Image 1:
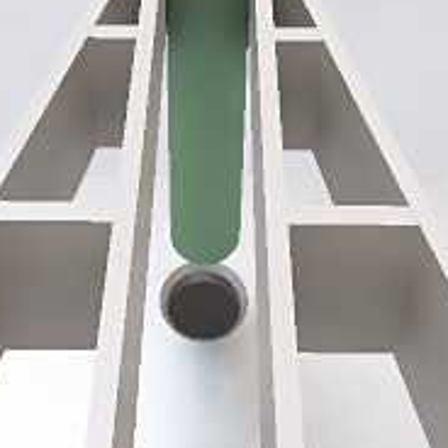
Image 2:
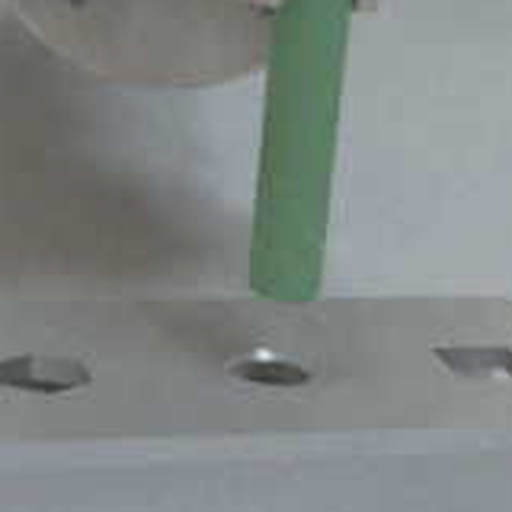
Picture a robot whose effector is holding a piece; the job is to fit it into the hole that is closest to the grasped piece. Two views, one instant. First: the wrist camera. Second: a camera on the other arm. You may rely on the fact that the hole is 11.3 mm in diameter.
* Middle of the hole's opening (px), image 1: (203, 299)
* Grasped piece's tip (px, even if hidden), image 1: (205, 236)
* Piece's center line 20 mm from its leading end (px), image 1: (206, 141)
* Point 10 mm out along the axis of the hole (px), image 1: (205, 255)
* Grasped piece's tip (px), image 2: (283, 293)
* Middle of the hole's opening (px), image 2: (272, 367)
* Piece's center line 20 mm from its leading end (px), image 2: (297, 153)
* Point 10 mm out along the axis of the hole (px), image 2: (278, 302)
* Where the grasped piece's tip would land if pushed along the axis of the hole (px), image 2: (275, 372)
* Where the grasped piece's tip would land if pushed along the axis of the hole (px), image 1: (203, 288)

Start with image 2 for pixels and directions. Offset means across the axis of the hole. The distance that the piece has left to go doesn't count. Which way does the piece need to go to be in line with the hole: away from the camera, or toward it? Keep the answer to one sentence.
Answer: It needs to go away from the camera.

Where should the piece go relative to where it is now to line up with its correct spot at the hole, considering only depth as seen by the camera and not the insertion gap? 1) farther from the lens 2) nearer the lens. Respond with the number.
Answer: 1

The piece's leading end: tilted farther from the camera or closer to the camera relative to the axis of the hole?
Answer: Closer

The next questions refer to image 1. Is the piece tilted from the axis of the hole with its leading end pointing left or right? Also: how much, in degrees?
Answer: 1.0° right

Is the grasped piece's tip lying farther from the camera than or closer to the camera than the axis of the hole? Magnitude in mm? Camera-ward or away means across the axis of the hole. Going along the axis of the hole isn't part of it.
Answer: 1.7 mm farther

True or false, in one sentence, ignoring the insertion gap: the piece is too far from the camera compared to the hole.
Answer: True, it is too far from the camera.
